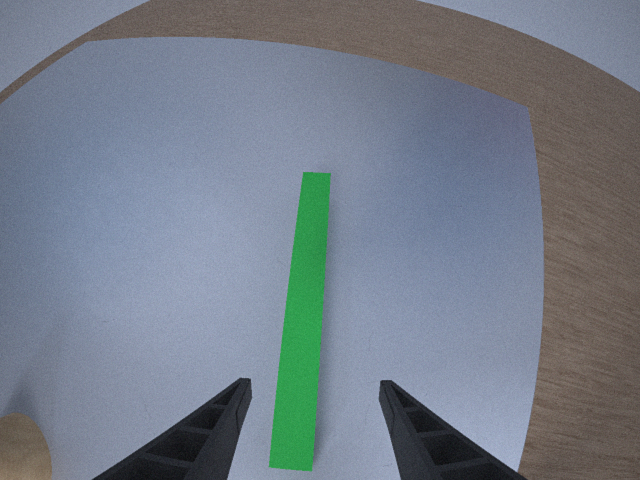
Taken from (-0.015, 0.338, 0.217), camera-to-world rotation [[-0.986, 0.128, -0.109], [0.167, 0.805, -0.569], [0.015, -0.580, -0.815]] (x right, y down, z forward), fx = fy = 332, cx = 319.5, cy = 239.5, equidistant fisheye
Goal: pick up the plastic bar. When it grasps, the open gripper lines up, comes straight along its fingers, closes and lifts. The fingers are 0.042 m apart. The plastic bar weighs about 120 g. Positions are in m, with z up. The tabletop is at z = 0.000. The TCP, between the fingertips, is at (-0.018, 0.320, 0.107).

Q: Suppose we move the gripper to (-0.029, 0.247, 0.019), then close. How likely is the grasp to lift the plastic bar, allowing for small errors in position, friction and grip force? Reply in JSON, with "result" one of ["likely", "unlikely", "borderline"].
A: {"result": "likely"}

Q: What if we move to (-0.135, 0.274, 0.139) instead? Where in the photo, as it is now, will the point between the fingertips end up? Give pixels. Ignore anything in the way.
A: (568, 189)

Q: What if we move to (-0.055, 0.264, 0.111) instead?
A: (384, 232)

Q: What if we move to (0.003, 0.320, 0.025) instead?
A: (277, 418)

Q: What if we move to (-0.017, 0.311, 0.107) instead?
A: (309, 364)

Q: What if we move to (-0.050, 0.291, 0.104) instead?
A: (385, 302)

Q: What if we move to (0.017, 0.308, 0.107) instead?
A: (210, 369)

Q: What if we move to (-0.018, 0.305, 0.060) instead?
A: (310, 377)

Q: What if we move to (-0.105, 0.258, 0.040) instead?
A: (436, 283)
